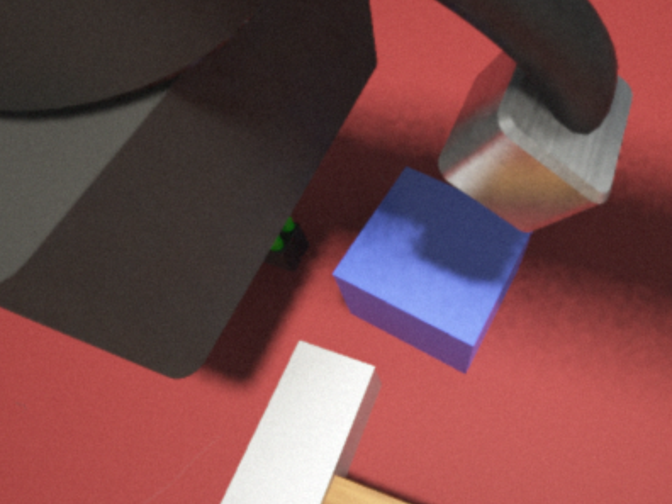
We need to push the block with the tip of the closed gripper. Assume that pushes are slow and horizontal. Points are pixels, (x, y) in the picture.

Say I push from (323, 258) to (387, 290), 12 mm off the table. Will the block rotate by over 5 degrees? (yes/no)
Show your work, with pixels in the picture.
In the picture, it goes mostly right.
The center of mass is at (436, 271). Projected to the push's height, it's at (436, 279).
The push's line passes below the center of mass.
Pushing right, below the center of mass, turns it counterclockwise.
Answer: yes
